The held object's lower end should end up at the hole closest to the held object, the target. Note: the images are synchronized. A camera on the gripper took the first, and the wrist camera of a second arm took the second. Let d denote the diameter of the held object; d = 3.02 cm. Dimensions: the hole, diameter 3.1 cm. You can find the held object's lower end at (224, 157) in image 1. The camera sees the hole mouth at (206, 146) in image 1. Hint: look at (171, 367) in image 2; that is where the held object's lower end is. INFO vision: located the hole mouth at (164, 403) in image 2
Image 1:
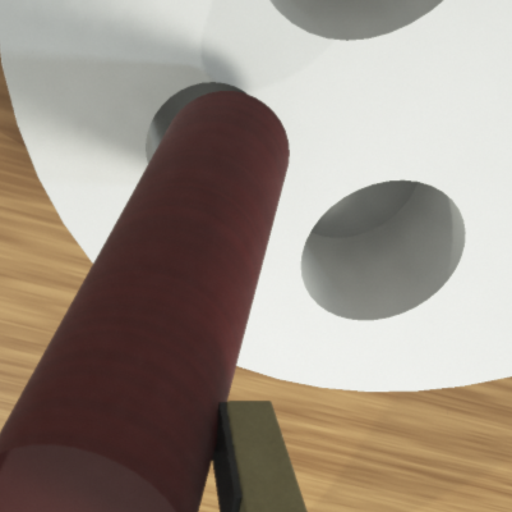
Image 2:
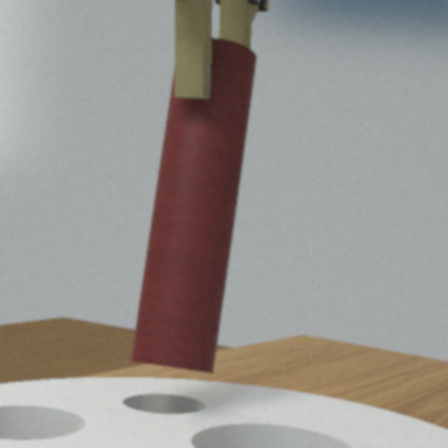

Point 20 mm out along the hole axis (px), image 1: (210, 181)
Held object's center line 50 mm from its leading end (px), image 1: (182, 262)
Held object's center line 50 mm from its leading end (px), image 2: (191, 231)
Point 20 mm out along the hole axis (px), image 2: (167, 350)
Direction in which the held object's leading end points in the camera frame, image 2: [-0.14, 0.99, 0.07]
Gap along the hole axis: 1.47 cm
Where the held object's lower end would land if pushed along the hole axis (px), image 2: (169, 406)
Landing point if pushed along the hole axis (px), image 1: (221, 132)
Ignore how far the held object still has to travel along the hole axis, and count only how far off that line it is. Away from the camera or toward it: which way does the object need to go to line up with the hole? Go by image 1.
away
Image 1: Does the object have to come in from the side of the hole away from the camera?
No
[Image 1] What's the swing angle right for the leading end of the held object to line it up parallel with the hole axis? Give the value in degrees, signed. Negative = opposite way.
-12
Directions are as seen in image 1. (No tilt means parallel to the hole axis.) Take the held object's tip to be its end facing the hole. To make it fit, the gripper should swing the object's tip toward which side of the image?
Left
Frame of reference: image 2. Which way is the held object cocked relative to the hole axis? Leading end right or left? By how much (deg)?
Left, 5°
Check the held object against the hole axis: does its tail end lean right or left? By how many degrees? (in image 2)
Right, 5°
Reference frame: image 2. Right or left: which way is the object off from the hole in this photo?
It's off to the right.
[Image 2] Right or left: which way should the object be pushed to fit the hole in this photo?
It should be pushed to the left.
